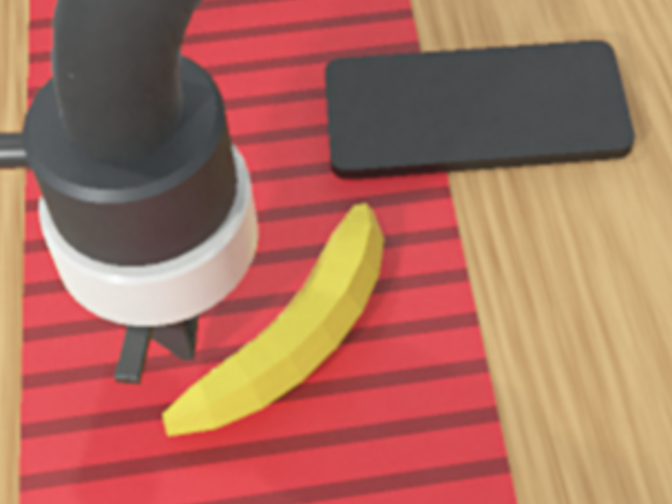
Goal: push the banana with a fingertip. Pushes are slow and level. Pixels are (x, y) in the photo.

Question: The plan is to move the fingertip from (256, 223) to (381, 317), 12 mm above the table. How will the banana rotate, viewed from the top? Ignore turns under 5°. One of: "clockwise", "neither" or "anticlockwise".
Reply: clockwise

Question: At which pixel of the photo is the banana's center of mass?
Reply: (299, 324)

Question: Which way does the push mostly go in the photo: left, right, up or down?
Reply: right
